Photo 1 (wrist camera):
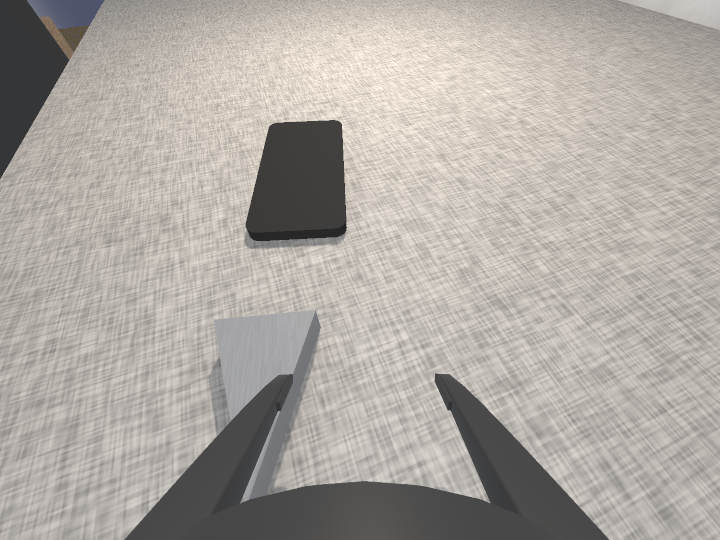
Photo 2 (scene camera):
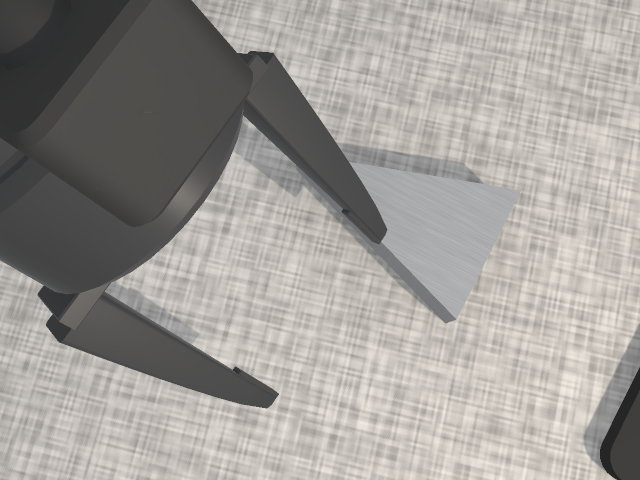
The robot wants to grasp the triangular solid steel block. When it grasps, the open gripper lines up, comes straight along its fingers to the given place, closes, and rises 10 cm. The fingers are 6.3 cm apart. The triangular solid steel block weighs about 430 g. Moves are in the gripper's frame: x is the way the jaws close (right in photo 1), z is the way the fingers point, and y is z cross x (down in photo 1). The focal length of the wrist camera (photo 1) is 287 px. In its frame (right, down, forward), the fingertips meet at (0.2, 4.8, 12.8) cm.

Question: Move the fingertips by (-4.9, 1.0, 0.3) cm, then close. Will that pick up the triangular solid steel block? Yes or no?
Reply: No

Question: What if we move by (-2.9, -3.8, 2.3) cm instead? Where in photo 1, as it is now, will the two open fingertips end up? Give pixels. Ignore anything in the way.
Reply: (243, 283) and (368, 282)

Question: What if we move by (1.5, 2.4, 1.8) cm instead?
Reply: (332, 401) and (453, 401)
